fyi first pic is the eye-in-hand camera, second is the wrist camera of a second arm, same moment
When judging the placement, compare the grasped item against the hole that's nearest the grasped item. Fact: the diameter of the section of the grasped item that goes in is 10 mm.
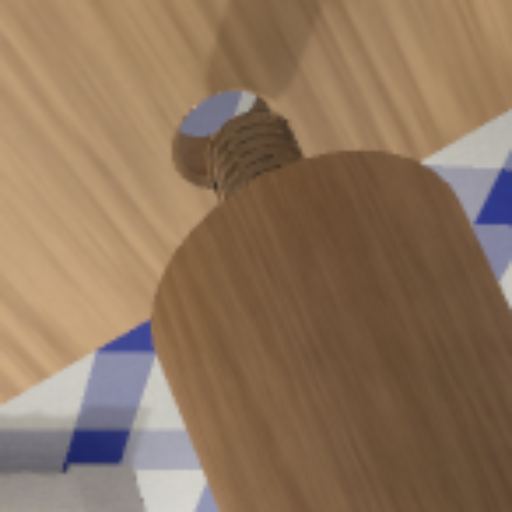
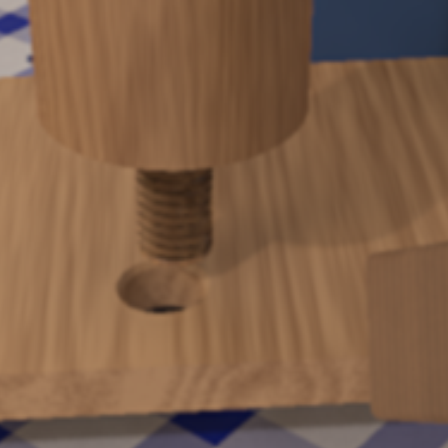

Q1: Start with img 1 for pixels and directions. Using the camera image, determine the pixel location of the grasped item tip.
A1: (248,148)
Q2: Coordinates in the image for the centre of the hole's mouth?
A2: (227,140)
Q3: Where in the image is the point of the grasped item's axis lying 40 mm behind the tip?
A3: (373,436)
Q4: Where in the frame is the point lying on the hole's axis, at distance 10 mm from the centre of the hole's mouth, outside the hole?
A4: (252,206)
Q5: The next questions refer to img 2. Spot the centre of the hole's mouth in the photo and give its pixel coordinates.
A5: (163,285)
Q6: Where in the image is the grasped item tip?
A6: (176,246)
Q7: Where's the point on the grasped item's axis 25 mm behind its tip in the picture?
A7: (172,69)
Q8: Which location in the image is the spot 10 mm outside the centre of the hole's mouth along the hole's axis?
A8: (158,220)
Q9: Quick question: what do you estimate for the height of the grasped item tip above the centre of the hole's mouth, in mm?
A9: 5 mm
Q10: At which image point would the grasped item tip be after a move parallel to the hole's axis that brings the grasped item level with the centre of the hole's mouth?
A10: (177,275)
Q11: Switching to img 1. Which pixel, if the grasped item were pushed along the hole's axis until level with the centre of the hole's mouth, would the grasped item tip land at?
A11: (236,118)
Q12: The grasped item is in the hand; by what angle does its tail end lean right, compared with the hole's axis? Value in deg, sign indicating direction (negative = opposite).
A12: 1.9
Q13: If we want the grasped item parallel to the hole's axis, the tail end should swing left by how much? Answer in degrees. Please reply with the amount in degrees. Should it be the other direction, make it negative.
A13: 1.9
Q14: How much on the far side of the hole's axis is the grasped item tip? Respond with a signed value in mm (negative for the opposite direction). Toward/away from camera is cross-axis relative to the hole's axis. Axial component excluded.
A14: -2
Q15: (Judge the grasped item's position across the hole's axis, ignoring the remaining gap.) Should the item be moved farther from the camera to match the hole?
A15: Yes
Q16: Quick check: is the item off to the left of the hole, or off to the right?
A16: It's off to the right.
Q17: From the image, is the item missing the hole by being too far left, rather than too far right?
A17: No
